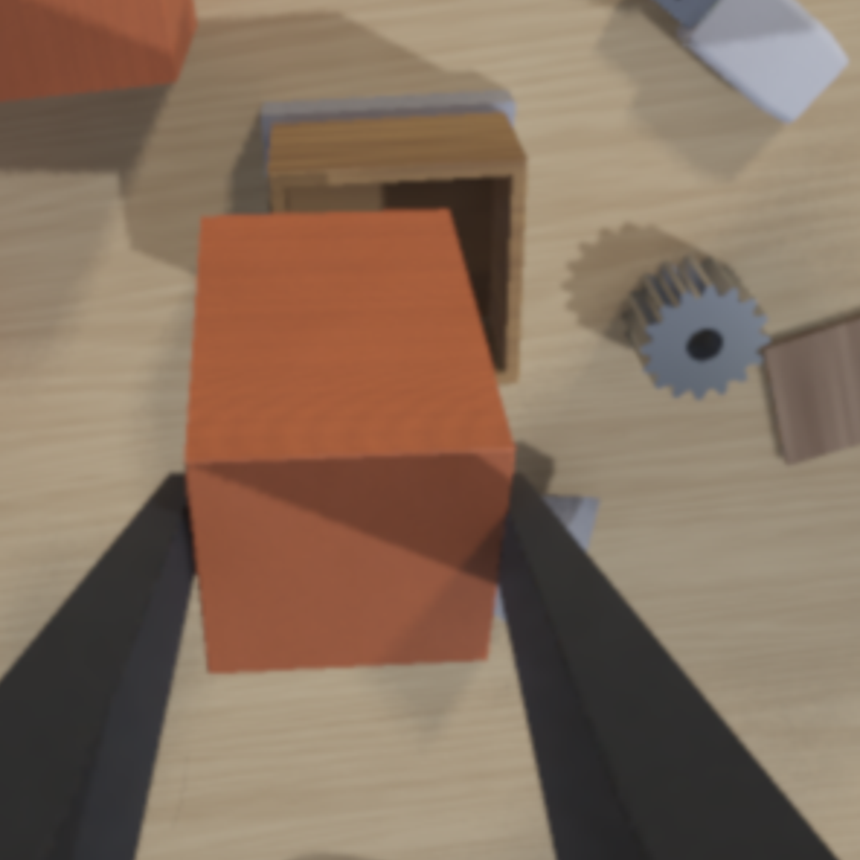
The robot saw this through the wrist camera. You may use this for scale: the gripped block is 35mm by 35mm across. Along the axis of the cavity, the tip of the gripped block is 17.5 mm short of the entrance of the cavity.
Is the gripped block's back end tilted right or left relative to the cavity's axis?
right
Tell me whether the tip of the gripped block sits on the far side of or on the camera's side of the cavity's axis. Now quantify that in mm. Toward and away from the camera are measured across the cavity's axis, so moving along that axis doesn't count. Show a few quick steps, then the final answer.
Tip at (326, 315), cavity at (400, 285)
Gap along the axis ≈ 17.5 mm
Pushed straight in, it lands at (324, 267)
Its miss has a component of 25.1 px towards the camera
Scale that way ≈ 5.54 px/mm
Offset = 25.1 / 5.54 = 4.5 mm
=> camera's side, 4.5 mm
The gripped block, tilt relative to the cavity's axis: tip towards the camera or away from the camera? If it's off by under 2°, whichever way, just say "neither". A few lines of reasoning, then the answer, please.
If it were straight, the gripped block would be seen about 27° from end-on
It's seen about 34° from end-on
Its back end leans 34 - 27 = 7° away from the camera, so its tip points towards the camera
=> towards
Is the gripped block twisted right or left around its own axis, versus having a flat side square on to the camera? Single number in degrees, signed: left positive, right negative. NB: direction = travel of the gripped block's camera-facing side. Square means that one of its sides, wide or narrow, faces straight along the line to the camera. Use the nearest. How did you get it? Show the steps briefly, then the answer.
Across its tip, its midline runs from (209, 319) to (441, 311)
Square to the camera, that would run from (210, 326) to (441, 304)
So it's rolled about 4° right
=> -4
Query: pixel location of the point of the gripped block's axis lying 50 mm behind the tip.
(348, 553)
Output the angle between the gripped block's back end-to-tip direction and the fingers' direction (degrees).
18°
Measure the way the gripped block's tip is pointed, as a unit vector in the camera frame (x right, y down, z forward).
[-0.07, -0.62, 0.78]
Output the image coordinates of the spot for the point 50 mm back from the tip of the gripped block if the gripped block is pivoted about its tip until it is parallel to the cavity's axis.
(331, 515)
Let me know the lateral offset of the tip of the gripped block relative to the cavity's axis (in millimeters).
12.9 mm
